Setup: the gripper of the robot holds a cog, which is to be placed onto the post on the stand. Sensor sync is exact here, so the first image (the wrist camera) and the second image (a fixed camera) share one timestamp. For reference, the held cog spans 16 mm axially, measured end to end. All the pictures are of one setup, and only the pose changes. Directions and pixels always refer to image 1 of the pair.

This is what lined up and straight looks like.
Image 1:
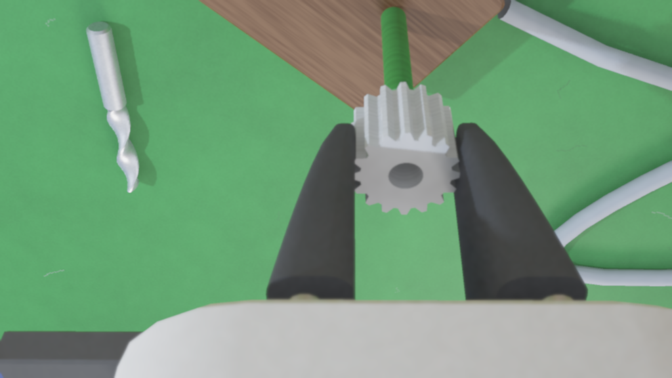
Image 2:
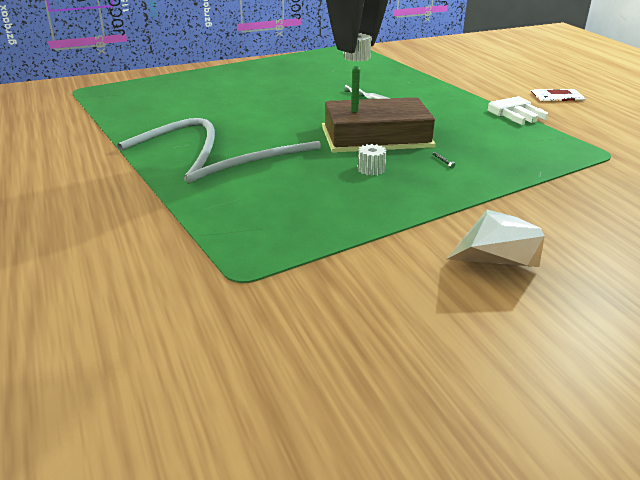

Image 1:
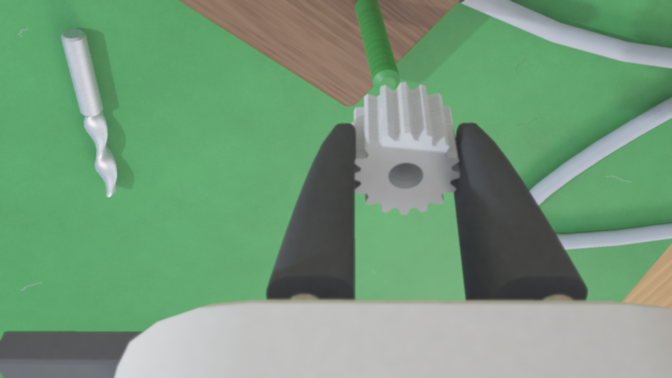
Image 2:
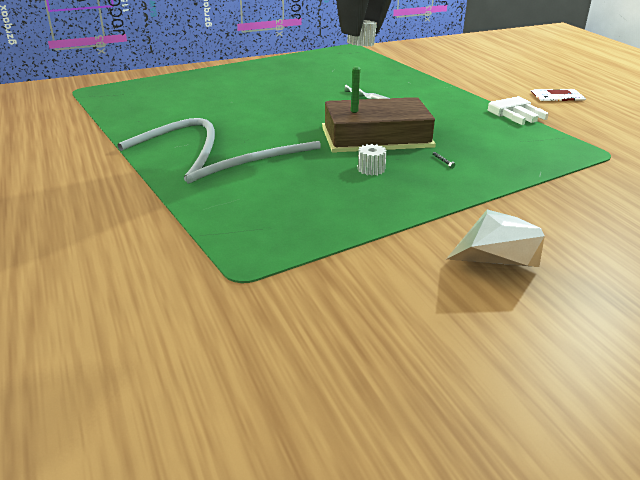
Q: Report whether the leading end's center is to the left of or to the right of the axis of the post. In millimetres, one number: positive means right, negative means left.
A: 1
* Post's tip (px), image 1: (387, 84)
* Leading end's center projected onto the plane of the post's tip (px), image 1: (388, 73)
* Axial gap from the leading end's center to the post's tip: 19 mm

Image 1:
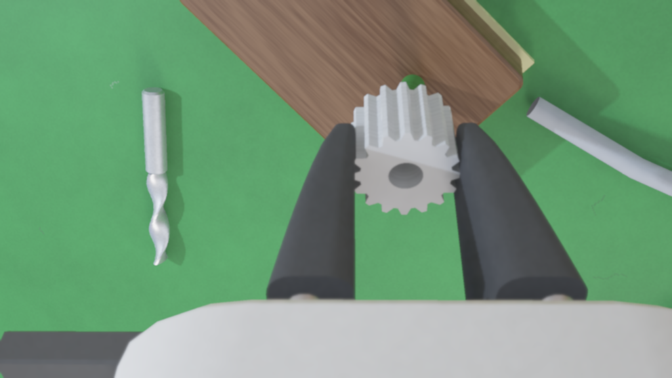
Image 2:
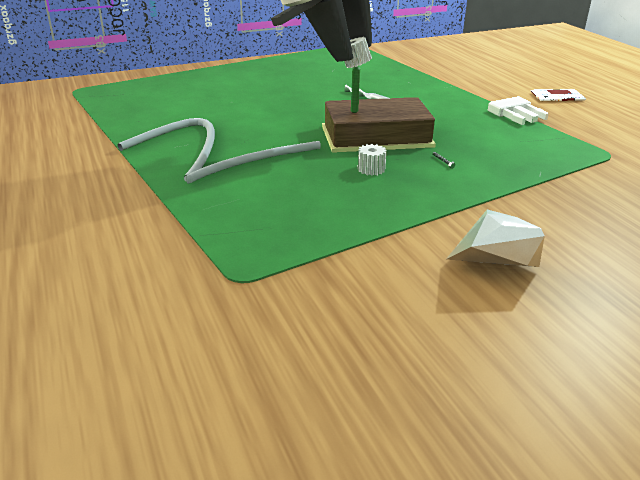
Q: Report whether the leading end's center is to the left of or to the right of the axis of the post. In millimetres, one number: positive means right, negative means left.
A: 1
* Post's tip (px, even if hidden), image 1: (393, 133)
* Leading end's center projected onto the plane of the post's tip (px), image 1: (404, 116)
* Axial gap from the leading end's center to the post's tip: 5 mm

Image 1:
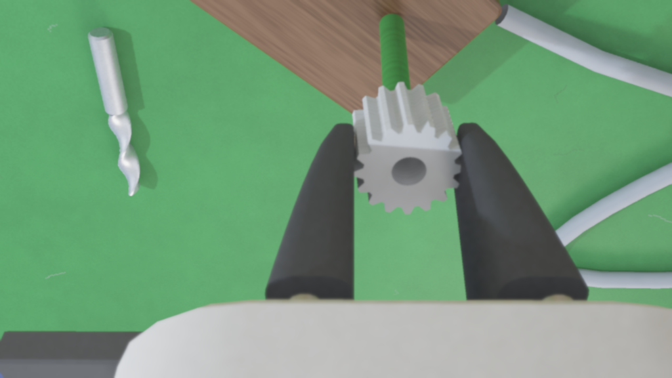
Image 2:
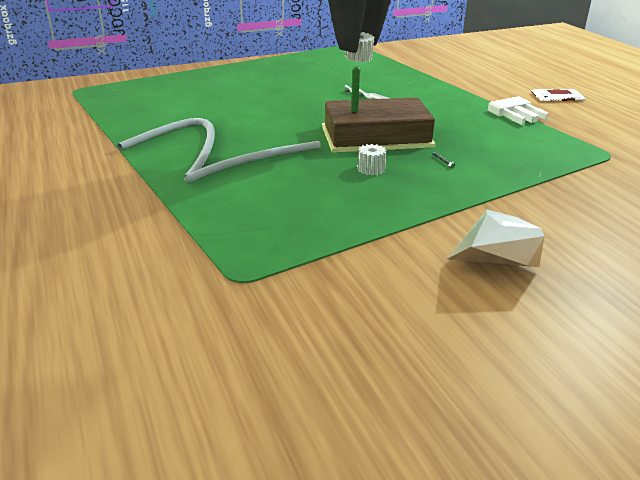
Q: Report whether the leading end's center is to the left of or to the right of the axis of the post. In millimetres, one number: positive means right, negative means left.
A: 0
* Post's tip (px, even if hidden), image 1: (398, 109)
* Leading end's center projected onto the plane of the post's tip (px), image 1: (398, 103)
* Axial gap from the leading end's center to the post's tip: 8 mm

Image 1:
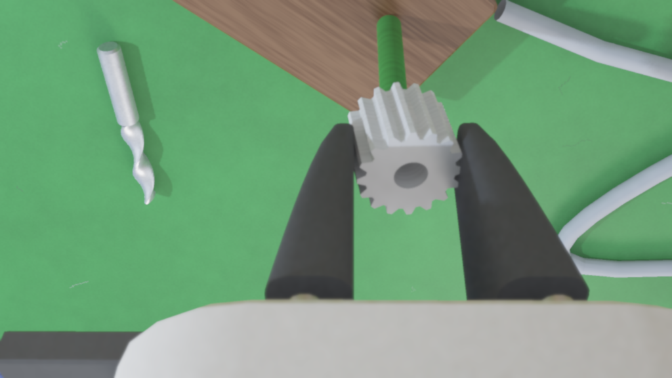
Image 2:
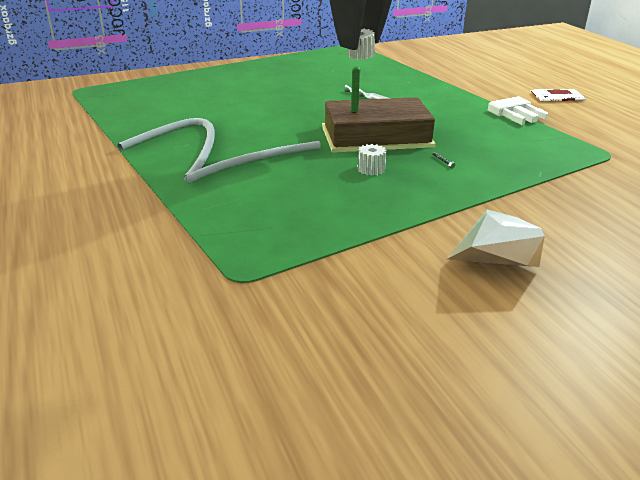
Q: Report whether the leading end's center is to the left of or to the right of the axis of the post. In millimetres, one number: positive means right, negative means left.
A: 0
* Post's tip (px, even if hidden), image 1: (394, 109)
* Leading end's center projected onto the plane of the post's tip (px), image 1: (393, 94)
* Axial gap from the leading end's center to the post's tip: 11 mm
